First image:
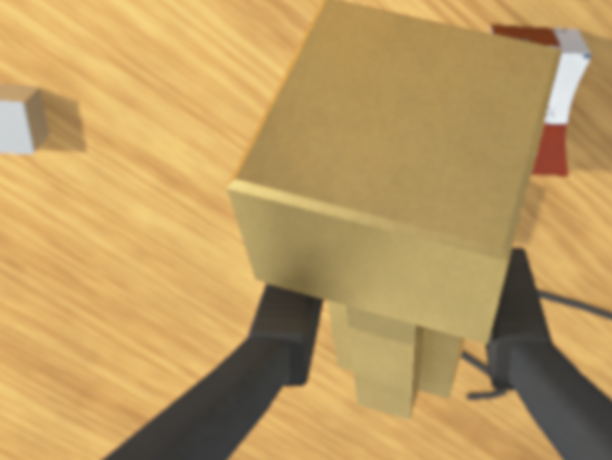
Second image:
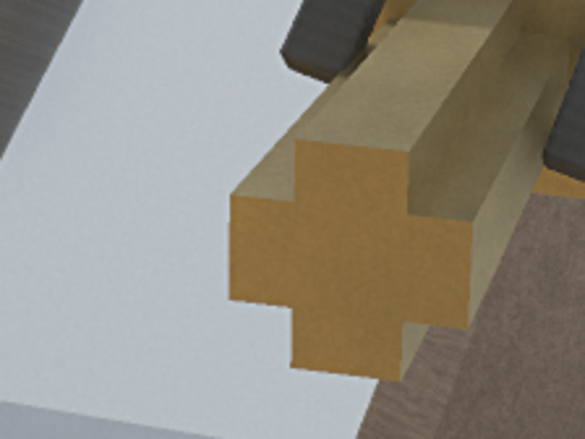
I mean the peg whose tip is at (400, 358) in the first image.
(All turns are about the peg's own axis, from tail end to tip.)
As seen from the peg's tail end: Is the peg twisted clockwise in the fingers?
Yes
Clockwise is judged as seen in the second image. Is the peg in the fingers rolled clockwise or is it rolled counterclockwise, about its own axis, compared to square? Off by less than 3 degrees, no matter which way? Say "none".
Counterclockwise
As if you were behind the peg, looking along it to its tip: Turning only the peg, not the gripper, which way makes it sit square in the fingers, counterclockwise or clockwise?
Counterclockwise
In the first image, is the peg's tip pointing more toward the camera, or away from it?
Away
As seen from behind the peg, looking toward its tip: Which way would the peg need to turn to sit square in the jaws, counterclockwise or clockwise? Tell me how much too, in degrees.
16 degrees counterclockwise
